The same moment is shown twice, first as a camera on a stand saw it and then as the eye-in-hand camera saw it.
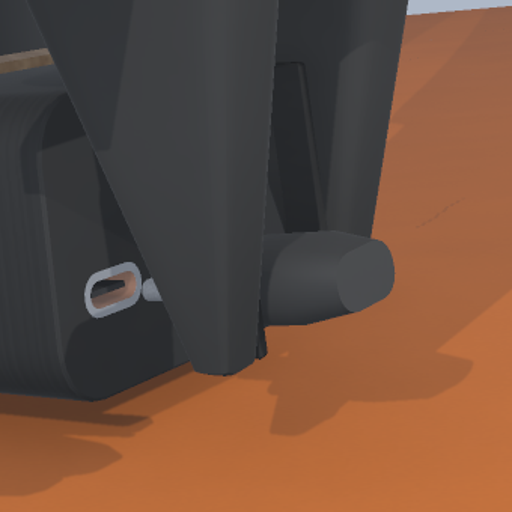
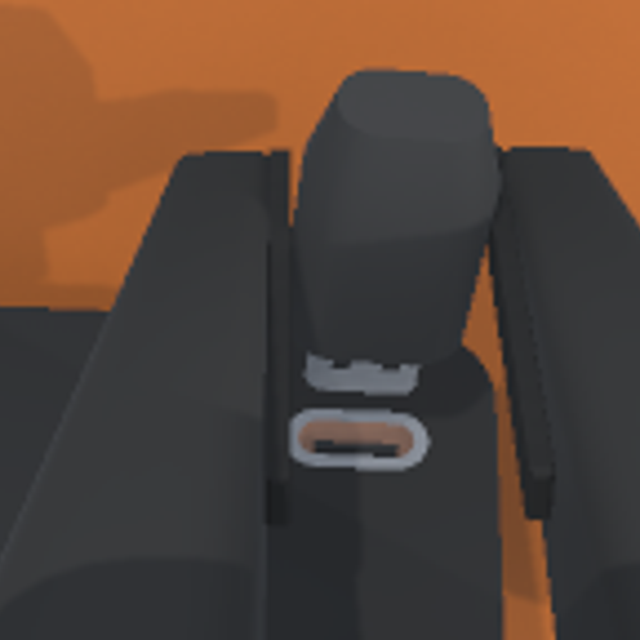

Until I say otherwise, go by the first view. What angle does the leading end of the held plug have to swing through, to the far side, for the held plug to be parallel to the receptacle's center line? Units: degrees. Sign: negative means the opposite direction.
-8

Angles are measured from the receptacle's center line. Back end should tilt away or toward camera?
away

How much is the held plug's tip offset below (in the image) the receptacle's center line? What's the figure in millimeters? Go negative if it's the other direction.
-1.0

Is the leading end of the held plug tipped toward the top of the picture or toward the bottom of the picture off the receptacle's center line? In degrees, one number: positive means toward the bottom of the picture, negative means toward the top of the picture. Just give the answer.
3

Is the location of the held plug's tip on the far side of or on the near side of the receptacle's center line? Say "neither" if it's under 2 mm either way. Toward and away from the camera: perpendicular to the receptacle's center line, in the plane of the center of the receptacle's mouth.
neither

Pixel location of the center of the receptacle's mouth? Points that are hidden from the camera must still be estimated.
(113,289)

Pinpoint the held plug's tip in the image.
(164,282)

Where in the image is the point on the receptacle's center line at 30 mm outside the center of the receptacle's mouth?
(336,299)

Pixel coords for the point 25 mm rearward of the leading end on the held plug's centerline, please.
(339,276)

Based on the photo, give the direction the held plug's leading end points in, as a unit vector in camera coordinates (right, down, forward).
[-0.70, 0.08, 0.71]

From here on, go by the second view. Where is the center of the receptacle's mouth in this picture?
(356,438)

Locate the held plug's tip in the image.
(359,379)

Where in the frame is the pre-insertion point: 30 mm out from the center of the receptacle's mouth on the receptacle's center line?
(361,136)

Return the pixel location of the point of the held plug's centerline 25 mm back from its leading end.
(406,141)

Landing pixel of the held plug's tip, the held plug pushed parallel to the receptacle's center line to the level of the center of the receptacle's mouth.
(358,450)

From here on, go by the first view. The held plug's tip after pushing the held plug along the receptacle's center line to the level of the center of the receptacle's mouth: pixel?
(111,280)
